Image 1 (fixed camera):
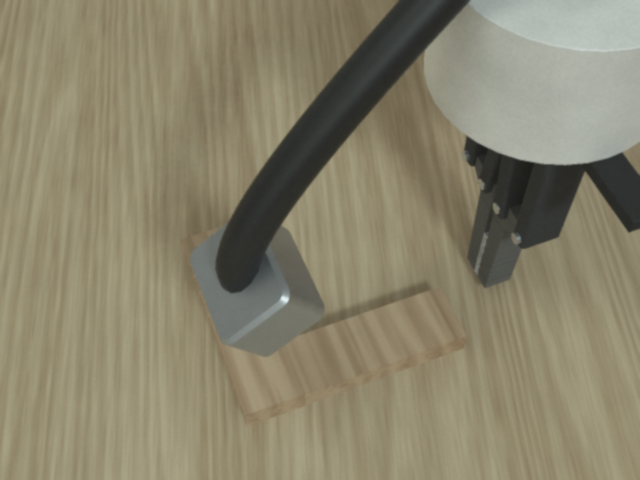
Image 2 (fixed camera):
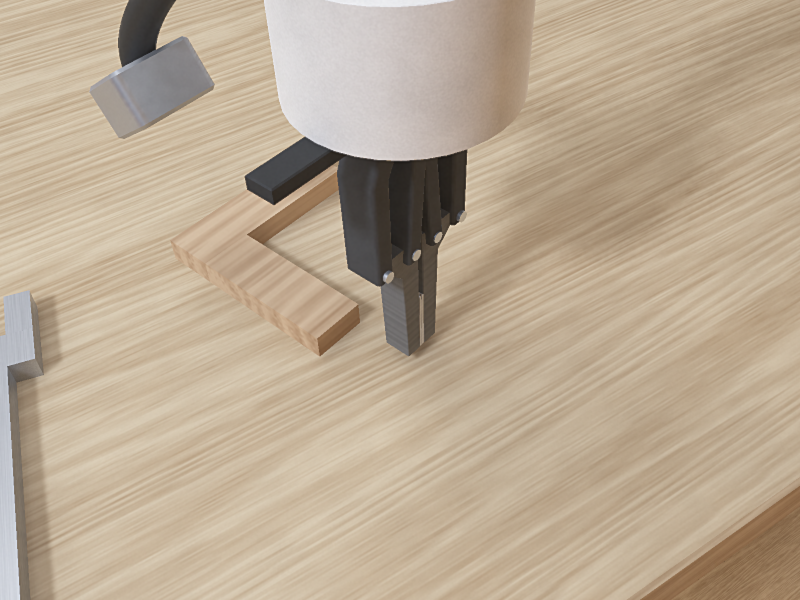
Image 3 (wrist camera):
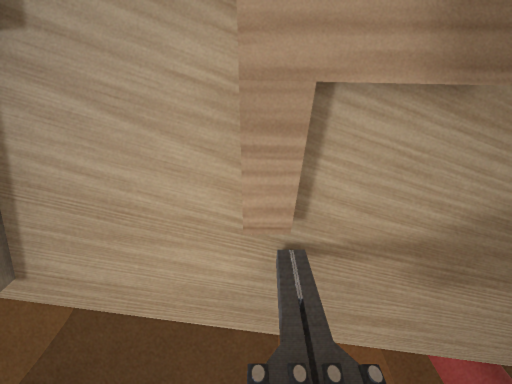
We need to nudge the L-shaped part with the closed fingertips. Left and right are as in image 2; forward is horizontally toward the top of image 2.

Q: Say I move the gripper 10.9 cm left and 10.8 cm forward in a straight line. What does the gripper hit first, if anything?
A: The L-shaped part
